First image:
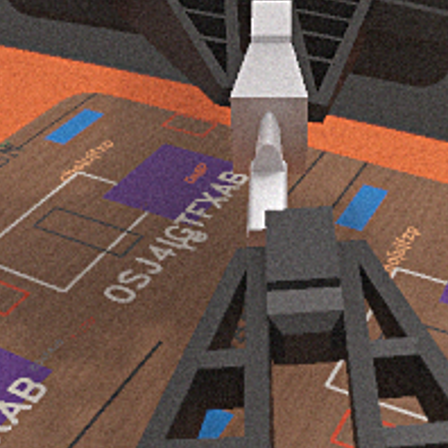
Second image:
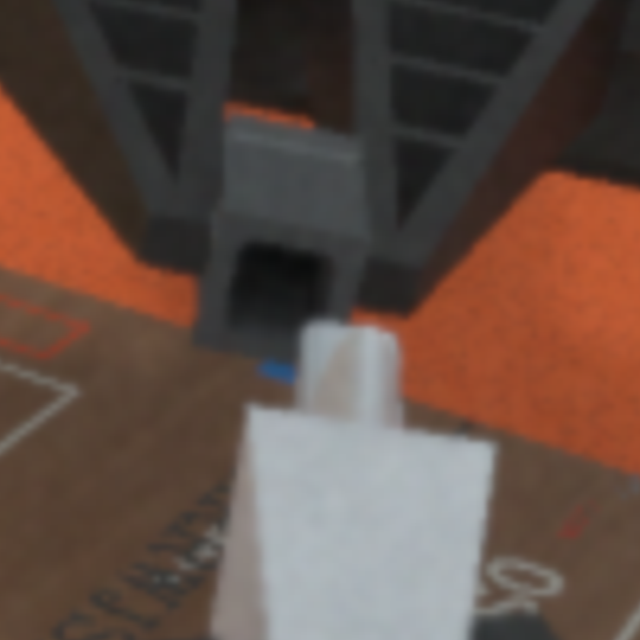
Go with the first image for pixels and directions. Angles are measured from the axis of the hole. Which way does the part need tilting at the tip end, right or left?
Right

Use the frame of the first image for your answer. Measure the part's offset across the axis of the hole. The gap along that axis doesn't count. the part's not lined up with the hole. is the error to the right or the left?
to the left

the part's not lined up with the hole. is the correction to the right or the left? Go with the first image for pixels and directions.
to the right

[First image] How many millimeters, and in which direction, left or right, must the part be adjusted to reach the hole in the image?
5.2 mm, right

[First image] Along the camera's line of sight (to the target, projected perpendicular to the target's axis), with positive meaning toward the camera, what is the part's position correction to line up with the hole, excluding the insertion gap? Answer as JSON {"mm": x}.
{"mm": 3.7}
